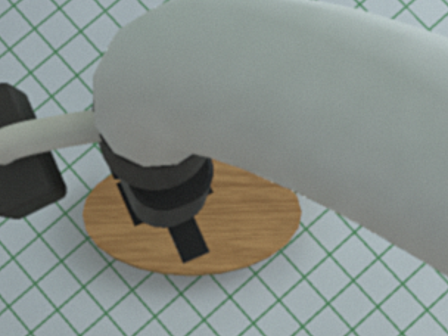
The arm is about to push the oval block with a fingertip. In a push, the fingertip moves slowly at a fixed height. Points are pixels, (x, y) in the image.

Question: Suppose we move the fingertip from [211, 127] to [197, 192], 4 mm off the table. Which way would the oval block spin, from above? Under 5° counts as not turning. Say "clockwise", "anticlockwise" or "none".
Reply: none
